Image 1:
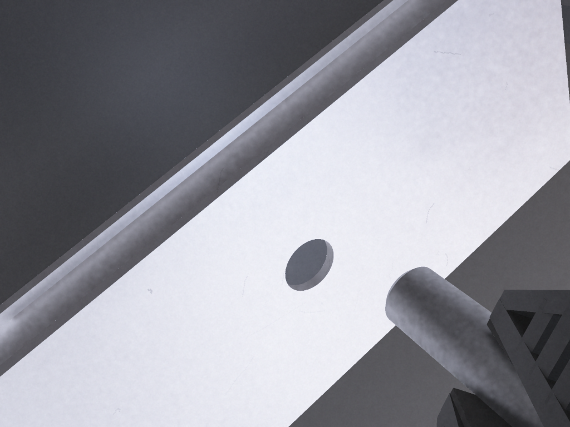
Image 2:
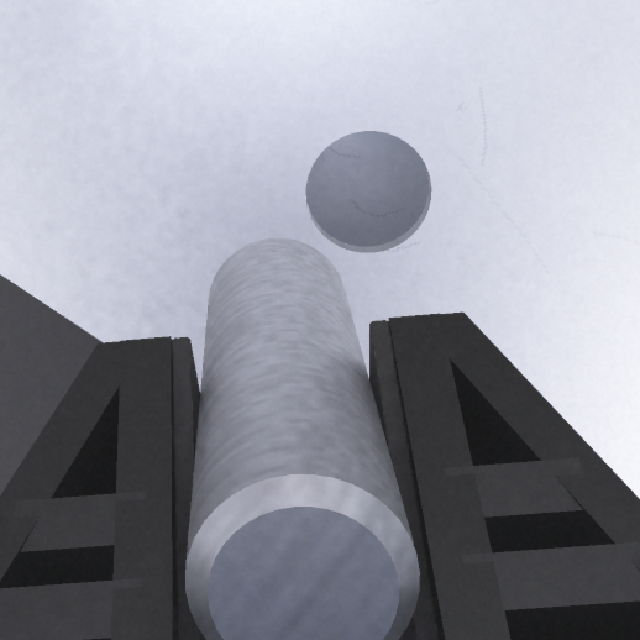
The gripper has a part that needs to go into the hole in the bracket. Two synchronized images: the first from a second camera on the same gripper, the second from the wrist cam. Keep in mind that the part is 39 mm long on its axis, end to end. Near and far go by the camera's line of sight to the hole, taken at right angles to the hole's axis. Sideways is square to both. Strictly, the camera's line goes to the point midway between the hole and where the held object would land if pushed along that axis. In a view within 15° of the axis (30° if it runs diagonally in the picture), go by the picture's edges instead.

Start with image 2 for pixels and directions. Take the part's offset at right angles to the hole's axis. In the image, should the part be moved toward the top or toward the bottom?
Top

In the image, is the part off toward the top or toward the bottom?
Bottom

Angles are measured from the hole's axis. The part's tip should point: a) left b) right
b

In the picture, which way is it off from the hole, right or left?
left

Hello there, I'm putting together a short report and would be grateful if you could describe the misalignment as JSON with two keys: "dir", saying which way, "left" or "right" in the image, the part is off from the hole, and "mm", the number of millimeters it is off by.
{"dir": "left", "mm": 7.7}

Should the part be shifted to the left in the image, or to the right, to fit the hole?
It should be shifted to the right.
